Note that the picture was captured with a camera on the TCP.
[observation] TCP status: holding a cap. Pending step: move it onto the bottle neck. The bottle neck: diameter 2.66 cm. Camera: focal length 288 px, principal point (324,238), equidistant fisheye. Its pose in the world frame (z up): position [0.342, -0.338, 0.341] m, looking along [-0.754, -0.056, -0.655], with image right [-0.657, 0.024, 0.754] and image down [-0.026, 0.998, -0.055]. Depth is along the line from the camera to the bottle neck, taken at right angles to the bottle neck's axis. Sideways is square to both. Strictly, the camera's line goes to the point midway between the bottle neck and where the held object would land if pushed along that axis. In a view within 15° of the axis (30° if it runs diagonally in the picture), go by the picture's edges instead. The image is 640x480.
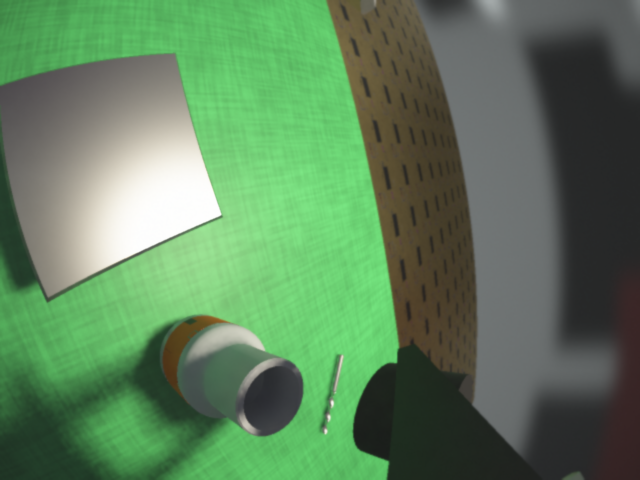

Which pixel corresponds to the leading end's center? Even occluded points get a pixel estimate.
(380,408)
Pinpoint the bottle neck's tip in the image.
(273,399)
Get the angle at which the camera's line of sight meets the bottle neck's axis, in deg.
46
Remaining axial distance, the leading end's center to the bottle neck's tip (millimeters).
22.4 mm
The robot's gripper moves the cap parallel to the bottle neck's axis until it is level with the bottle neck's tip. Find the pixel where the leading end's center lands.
(327,391)
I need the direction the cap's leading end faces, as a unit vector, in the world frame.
[0.00, 0.00, -1.00]
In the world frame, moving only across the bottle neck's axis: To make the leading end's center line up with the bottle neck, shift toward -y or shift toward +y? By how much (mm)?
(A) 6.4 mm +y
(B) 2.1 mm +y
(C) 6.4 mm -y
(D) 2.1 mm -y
C
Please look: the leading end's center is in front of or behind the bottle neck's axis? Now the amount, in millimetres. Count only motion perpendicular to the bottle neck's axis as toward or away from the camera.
23.4 mm behind
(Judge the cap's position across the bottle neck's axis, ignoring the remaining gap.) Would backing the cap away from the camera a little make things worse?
Yes
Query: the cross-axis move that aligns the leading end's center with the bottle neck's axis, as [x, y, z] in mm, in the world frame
[24.5, -6.4, 0.0]
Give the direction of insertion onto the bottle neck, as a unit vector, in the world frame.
[0.00, 0.00, -1.00]
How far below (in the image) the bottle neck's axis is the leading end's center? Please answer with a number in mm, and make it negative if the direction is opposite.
-9.8
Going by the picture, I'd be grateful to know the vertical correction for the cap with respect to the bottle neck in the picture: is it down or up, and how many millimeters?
Down, 9.8 mm
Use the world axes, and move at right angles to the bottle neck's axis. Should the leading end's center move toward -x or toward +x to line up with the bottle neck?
+x
